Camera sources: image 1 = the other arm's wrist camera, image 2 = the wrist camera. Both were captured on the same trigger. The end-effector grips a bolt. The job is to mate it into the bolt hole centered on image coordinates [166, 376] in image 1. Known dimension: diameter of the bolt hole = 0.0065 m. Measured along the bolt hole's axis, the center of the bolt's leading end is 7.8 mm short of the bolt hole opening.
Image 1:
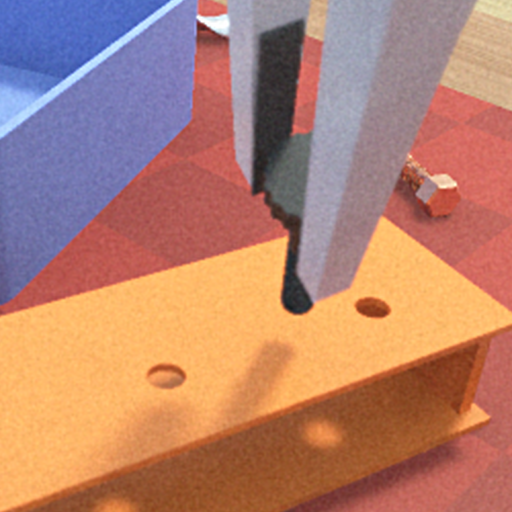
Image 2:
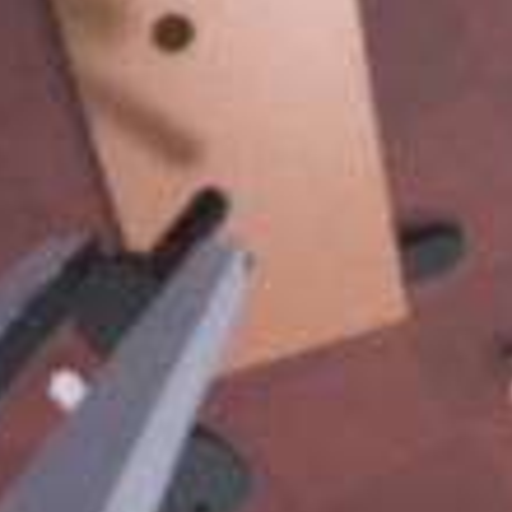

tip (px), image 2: (212, 204)
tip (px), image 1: (297, 300)
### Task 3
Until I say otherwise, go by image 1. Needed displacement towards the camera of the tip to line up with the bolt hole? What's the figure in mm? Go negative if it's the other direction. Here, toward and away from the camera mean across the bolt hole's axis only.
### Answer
13.5
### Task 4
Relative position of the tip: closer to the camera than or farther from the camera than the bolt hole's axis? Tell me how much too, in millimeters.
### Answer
farther, 13.5 mm
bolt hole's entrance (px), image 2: (173, 33)
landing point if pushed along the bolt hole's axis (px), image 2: (204, 174)
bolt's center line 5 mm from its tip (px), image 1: (299, 286)
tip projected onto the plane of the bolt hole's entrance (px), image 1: (292, 337)
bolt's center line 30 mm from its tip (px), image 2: (145, 290)
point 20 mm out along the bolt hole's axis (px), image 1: (171, 273)
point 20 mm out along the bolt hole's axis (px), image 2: (193, 103)
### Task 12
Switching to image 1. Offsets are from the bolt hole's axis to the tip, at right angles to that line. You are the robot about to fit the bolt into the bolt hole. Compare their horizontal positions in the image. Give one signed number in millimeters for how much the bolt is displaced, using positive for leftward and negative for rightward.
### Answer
-20.1 mm
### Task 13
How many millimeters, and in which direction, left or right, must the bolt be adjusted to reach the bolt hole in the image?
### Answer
20.1 mm, left
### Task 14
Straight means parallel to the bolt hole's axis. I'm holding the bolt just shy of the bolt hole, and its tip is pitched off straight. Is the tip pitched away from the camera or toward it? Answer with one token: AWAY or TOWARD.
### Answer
AWAY
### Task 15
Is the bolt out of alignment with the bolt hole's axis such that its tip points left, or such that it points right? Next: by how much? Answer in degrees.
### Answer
right, 1°
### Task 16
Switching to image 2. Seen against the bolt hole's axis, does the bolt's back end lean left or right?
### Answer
left
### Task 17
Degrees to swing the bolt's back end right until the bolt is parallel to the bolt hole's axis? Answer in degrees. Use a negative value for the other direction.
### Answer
22
